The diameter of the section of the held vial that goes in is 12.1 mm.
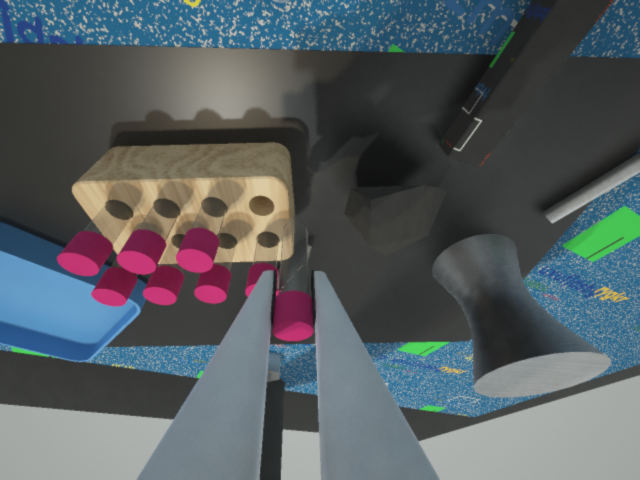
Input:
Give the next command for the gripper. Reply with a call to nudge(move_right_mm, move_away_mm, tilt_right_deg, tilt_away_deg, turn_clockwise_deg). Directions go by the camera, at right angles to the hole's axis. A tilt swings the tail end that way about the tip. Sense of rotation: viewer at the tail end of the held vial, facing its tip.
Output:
nudge(-17.4, -4.2, -1, 0, 0)

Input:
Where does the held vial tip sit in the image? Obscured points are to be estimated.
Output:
[295, 216]

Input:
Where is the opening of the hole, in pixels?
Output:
[261, 206]

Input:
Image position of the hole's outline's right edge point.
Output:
[274, 207]

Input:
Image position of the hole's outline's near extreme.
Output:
[262, 195]

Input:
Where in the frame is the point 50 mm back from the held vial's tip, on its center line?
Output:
[293, 297]

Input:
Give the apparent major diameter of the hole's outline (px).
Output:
26 px

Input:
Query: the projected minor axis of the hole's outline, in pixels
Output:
20 px

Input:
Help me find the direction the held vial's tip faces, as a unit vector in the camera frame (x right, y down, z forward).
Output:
[-0.04, -0.71, 0.71]

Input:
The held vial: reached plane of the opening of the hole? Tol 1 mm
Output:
Yes

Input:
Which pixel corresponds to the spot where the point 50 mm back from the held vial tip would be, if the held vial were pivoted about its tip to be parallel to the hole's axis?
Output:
[292, 297]

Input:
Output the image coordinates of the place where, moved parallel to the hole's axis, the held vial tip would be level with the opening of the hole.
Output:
[295, 216]
